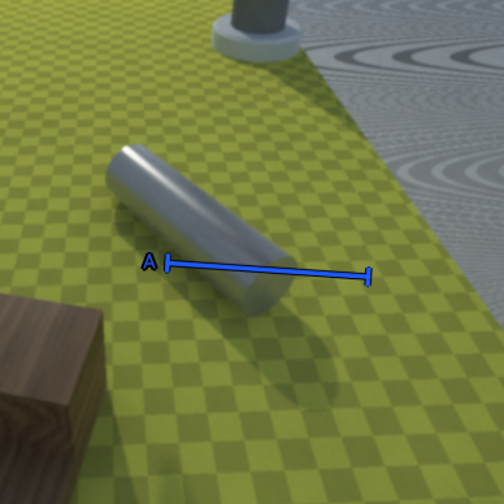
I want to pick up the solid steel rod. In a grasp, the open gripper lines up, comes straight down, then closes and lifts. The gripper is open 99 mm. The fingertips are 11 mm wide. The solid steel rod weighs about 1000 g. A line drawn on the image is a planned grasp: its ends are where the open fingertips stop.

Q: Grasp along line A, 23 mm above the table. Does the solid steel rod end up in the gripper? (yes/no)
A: no
